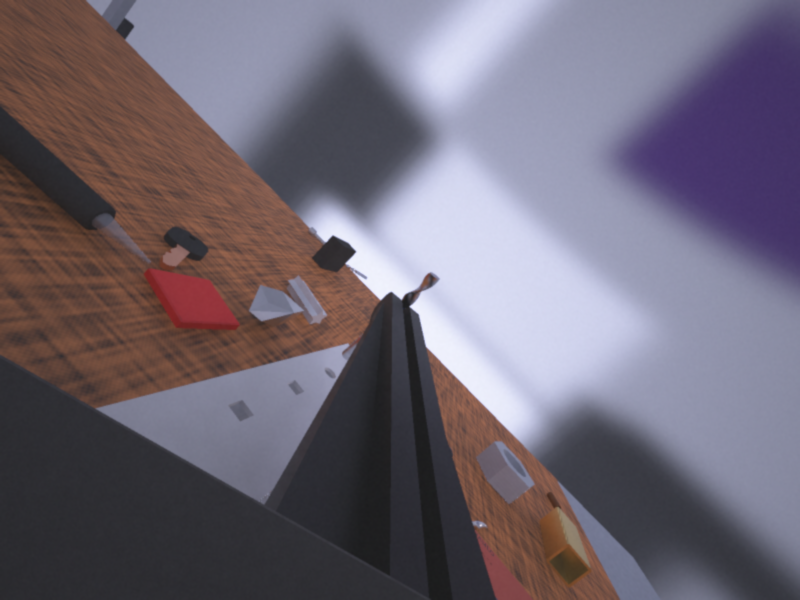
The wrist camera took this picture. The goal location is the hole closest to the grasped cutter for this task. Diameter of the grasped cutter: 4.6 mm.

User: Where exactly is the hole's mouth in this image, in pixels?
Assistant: [330, 372]

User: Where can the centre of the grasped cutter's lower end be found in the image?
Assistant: [346, 355]

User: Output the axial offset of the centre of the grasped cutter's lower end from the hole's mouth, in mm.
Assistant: 11.0

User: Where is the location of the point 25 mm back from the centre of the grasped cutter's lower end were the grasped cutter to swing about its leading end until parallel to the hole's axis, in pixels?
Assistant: [387, 315]

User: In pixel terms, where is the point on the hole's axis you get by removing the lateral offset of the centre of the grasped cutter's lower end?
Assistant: [347, 355]

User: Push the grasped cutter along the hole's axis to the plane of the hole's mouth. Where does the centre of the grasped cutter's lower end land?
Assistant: [328, 373]

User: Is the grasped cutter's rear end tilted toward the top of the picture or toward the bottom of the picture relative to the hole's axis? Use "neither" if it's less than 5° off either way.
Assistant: neither

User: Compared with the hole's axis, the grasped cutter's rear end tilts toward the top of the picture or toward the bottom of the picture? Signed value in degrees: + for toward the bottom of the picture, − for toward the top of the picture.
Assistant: 2

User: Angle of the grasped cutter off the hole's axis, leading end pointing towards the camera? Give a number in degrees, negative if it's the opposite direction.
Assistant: -21

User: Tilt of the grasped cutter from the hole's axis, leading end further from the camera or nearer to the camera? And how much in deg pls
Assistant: 21° further

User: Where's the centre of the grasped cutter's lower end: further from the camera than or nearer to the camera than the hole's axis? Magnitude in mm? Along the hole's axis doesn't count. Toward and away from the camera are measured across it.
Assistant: 1.4 mm nearer
